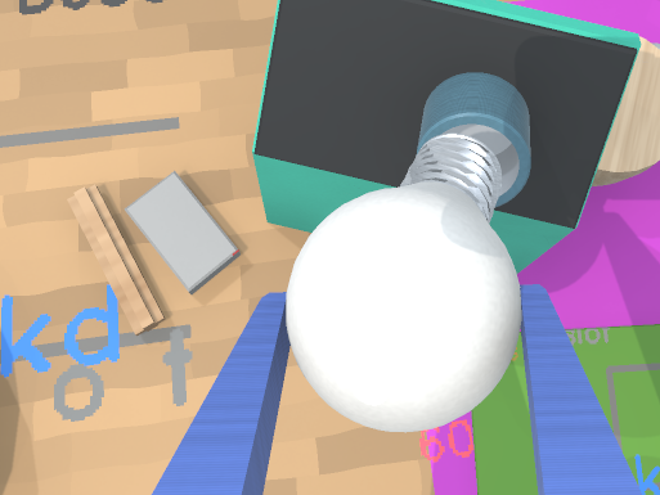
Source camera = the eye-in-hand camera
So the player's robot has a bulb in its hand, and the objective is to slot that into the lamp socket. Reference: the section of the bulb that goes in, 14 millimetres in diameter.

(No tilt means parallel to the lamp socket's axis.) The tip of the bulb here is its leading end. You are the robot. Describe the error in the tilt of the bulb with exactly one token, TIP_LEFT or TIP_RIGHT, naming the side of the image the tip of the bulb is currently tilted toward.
TIP_RIGHT

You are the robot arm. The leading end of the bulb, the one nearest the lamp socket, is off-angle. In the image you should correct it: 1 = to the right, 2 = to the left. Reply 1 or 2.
2

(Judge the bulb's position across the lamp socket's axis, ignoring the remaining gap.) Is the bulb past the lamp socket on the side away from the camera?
No

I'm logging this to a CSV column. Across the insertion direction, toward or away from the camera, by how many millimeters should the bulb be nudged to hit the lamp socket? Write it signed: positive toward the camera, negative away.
-7

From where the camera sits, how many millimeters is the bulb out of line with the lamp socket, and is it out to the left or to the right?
2 mm, to the left

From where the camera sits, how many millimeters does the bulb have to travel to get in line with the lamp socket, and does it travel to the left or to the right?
2 mm, to the right

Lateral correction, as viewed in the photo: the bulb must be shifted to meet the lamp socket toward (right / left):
Right
